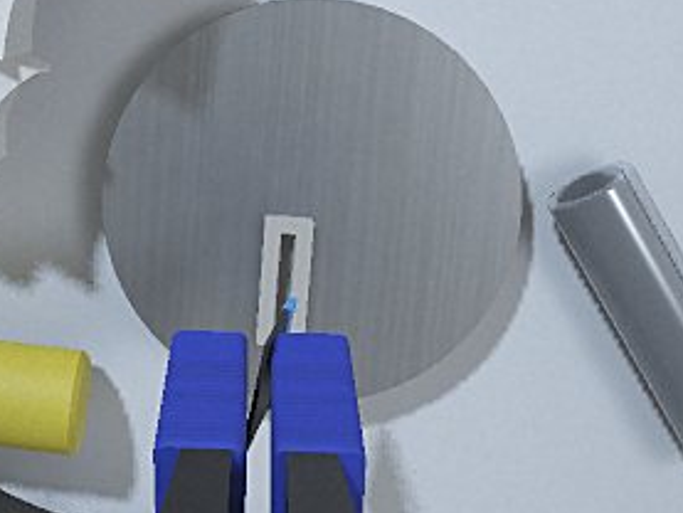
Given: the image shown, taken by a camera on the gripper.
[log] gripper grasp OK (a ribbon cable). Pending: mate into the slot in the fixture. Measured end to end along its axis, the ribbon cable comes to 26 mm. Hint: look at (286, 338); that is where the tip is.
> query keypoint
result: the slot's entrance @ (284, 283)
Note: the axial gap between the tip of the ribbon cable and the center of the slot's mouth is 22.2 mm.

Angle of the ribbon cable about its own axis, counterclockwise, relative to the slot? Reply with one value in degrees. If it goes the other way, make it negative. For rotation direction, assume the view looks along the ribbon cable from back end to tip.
-8
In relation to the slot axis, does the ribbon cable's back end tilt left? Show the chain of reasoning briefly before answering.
Tip at (286, 338)
20 mm back along its center line: (263, 384)
If it were straight, that would be at (290, 386)
The difference has a component of 26.9 px left
At about 7.85 px/mm, that's 26.9 / 7.85 = 3.4 mm
Its back end leans asin(3.4 / 20) = 10° that way, so its tip points right
Final answer: yes
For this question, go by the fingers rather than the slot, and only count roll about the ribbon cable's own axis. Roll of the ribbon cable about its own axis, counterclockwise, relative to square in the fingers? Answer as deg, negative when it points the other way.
-11
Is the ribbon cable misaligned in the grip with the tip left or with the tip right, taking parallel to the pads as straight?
right
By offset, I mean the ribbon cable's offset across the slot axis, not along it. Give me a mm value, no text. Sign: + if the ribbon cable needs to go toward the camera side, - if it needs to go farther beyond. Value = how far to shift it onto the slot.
2.2
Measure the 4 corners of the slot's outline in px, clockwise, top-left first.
(281, 234), (295, 235), (287, 331), (274, 330)
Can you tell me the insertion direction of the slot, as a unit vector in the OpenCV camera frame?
[0.11, -0.19, 0.98]
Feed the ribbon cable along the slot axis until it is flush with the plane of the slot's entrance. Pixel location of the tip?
(283, 296)
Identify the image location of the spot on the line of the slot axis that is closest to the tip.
(287, 323)
